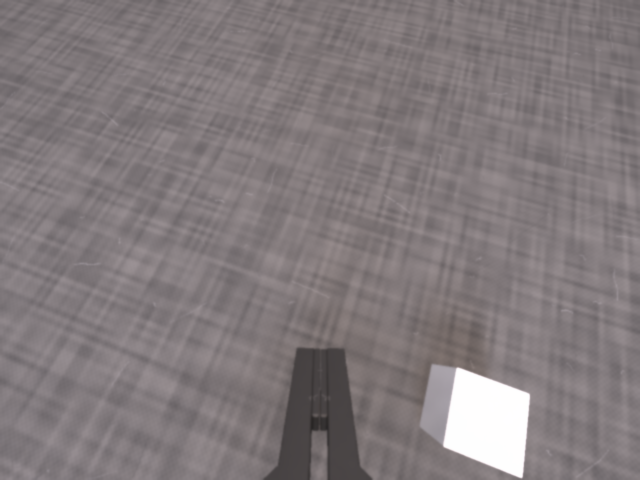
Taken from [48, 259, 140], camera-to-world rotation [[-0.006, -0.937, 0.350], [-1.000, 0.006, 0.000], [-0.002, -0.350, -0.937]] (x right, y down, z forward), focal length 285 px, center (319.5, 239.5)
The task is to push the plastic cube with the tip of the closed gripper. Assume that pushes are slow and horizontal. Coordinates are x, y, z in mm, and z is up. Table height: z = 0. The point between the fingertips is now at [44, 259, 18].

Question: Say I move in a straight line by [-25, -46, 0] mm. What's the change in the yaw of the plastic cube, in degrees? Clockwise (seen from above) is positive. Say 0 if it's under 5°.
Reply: -34

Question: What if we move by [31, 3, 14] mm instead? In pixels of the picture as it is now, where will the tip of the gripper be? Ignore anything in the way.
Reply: [311, 269]

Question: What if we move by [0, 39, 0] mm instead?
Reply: [222, 356]

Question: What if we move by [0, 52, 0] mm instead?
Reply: [189, 356]
